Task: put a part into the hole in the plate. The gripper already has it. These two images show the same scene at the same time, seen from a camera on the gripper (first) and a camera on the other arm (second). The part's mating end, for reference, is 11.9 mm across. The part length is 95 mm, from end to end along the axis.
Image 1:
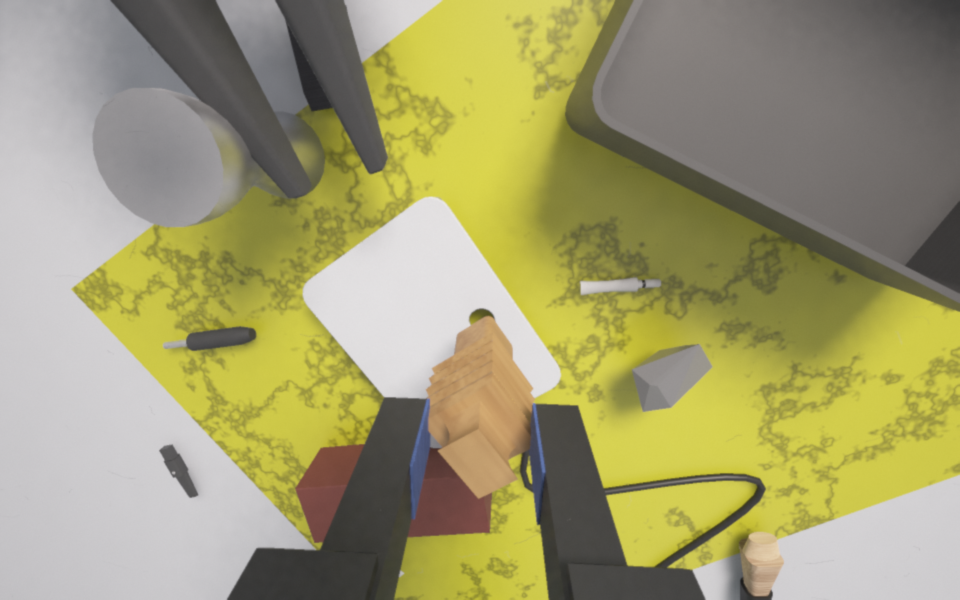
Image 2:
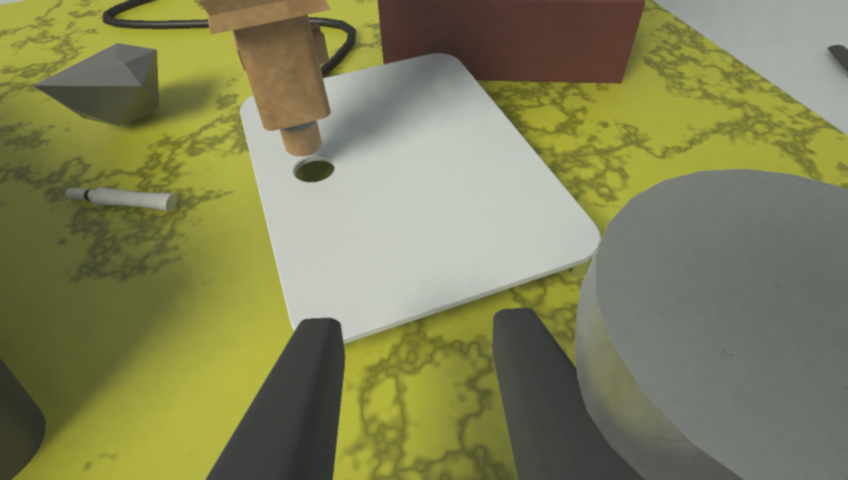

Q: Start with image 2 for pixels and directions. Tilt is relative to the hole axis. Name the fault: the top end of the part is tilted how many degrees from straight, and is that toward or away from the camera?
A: 2 degrees away from the camera
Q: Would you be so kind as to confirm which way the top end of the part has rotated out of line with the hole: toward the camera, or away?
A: Away
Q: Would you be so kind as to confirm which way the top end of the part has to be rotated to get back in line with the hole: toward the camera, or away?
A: Toward
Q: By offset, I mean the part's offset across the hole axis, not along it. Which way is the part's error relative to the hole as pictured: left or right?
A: Left
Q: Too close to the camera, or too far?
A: Too far.
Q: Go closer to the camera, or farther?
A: Closer.
